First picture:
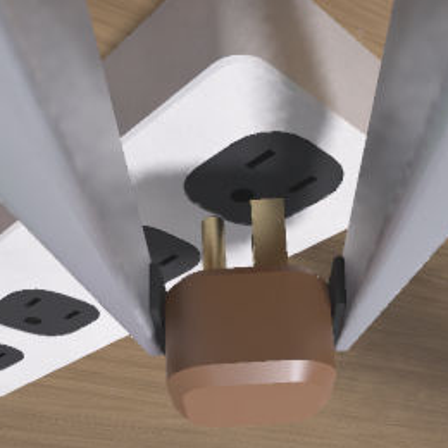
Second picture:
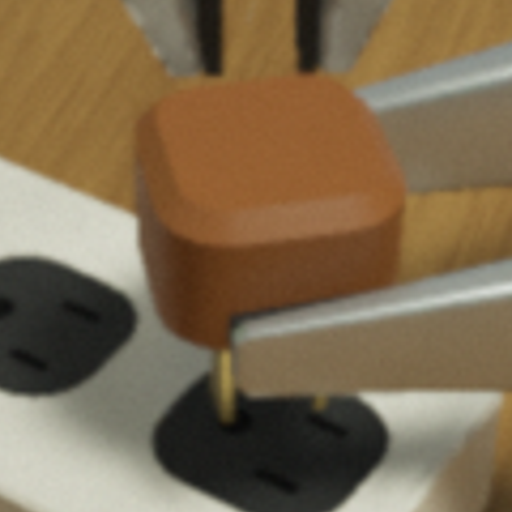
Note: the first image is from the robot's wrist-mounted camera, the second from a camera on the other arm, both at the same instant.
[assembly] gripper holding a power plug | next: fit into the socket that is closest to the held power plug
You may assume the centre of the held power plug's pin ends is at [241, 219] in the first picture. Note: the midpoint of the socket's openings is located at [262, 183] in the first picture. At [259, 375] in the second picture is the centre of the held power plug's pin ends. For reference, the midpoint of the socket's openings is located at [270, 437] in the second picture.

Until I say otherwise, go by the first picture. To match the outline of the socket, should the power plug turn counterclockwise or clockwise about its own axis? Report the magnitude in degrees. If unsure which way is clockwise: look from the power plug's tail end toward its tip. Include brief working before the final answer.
Across its tip, its midline runs from [201, 222] to [281, 216]
Matched to the socket, that would run from [213, 236] to [271, 201]
So it's rolled about 43° clockwise
Final answer: 43° counterclockwise

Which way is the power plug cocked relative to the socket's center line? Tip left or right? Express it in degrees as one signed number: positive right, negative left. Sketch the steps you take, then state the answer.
Tip at [241, 219]
30 mm back along its center line: [249, 356]
If it were straight, that would be at [246, 357]
The difference has a component of 3.3 px right
At about 5.16 px/mm, that's 3.3 / 5.16 = 0.6 mm
Its tail end leans asin(0.6 / 30) = 1° that way, so its tip points left
Final answer: -1
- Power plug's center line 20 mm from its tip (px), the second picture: [263, 264]
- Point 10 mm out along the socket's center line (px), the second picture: [270, 385]
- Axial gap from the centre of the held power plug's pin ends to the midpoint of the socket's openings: 7.7 mm
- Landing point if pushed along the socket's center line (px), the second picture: [259, 414]
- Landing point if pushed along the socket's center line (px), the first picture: [240, 186]

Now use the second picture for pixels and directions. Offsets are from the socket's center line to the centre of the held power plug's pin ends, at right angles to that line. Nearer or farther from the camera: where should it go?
nearer
